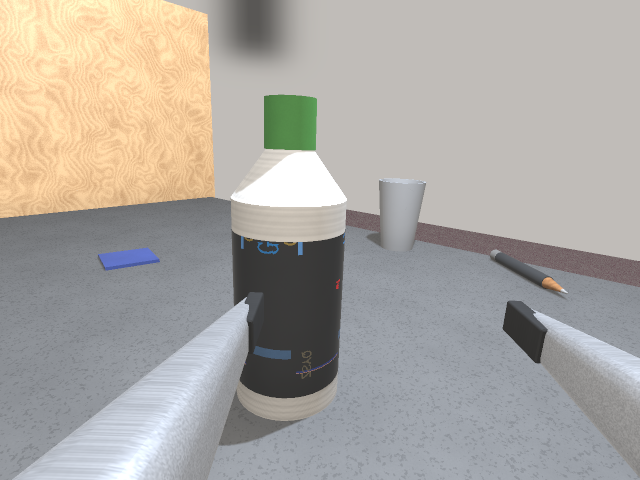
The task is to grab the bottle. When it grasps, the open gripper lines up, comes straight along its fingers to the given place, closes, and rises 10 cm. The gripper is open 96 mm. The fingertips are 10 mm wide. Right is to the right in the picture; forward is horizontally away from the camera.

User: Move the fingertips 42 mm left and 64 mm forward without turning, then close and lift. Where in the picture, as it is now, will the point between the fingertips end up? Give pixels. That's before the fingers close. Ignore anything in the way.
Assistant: (290, 258)

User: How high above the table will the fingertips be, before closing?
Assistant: 88 mm

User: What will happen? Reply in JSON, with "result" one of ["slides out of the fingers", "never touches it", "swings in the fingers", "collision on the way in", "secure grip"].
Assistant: {"result": "secure grip"}

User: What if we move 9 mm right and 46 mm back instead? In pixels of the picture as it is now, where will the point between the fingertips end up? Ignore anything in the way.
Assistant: (446, 386)

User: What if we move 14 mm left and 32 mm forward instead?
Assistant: (345, 280)
